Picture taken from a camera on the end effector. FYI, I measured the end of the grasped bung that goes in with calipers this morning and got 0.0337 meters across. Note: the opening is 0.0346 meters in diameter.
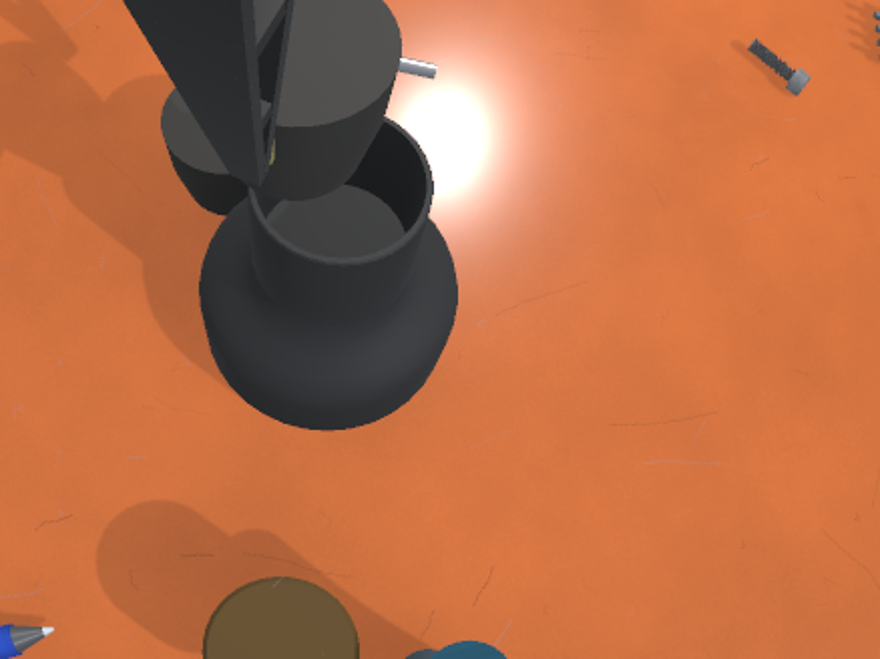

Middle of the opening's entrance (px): [340, 179]
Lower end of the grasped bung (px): [294, 140]
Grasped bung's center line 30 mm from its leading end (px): [295, 40]
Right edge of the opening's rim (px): [426, 184]
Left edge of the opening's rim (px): [254, 174]
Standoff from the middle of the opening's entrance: 6.5 mm
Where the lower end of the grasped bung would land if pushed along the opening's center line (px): [293, 158]
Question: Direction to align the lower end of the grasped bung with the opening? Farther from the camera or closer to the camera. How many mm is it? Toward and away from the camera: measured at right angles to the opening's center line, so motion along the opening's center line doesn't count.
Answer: Closer, 4.4 mm
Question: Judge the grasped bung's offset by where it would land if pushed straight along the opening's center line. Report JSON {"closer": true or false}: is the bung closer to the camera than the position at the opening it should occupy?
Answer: {"closer": false}
